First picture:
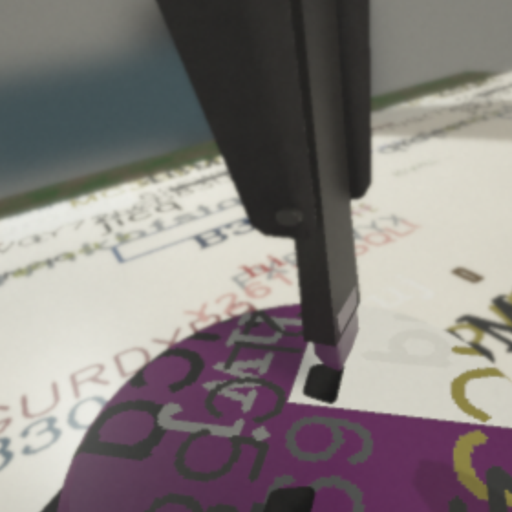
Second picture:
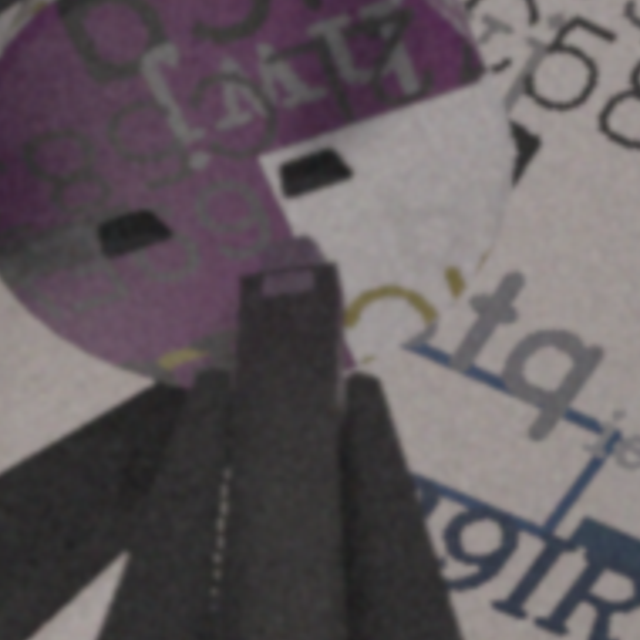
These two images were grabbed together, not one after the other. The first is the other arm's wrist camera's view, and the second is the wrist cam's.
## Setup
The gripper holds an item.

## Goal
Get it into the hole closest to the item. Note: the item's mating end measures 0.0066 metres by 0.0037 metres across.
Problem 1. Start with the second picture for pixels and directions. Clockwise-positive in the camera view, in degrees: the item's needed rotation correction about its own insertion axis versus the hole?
-10.3°
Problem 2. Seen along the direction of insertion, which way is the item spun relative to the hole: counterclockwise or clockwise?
It's spun clockwise.
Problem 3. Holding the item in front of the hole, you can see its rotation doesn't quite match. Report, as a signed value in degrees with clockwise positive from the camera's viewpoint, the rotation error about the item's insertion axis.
+10.3 degrees
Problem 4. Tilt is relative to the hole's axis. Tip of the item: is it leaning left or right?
Right.
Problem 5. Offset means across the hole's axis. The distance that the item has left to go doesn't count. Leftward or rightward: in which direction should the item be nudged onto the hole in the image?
Rightward
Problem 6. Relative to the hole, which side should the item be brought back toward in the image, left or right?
Right
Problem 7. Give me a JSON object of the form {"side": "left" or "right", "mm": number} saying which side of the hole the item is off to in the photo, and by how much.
{"side": "left", "mm": 2.2}
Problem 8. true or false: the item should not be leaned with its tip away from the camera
true
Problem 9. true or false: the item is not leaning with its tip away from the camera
false
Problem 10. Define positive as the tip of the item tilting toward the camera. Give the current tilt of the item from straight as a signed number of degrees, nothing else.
-3.1
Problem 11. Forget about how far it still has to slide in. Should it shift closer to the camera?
Yes
